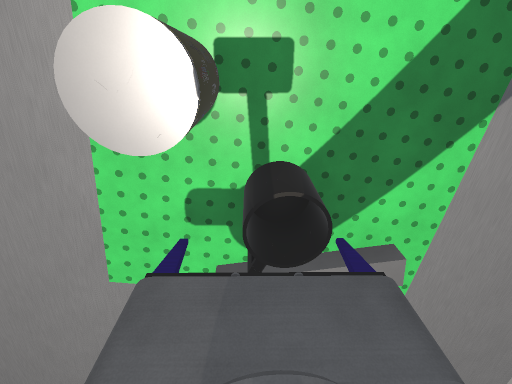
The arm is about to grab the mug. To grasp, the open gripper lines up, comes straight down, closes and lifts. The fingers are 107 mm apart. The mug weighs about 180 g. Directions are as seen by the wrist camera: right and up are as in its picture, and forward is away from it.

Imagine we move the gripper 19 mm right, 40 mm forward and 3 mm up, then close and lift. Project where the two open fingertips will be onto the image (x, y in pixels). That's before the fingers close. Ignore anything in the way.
[221, 228] and [343, 228]

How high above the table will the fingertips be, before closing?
66 mm

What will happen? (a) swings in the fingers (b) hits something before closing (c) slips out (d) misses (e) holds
e

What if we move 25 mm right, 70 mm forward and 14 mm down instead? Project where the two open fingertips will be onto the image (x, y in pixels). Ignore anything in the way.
[231, 242] and [339, 241]

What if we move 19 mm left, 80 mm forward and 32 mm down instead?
[190, 258] and [294, 257]

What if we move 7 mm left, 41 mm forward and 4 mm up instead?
[192, 227] and [314, 227]

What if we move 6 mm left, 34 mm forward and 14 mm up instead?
[192, 217] and [317, 217]
